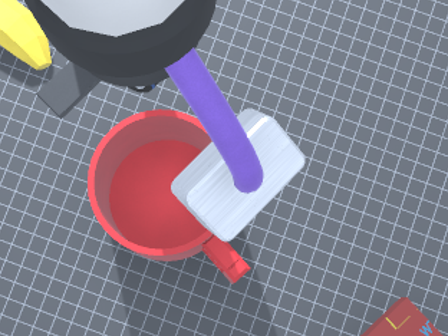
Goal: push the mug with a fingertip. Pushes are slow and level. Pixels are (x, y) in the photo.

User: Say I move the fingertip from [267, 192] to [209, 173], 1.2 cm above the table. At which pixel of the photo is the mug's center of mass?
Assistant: [171, 198]

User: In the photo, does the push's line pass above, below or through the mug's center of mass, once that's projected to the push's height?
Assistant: Above it

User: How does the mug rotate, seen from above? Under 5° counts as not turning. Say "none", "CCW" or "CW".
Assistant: CCW
